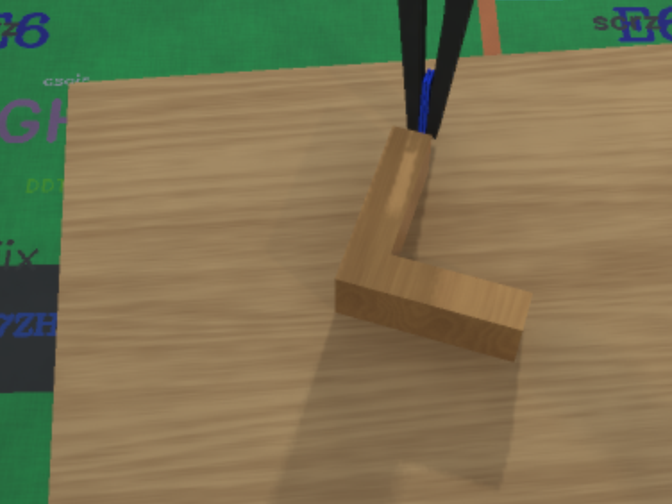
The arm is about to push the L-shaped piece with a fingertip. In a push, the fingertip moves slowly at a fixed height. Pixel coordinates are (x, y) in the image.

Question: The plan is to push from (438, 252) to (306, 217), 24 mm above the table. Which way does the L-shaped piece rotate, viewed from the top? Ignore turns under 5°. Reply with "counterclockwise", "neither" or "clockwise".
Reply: neither
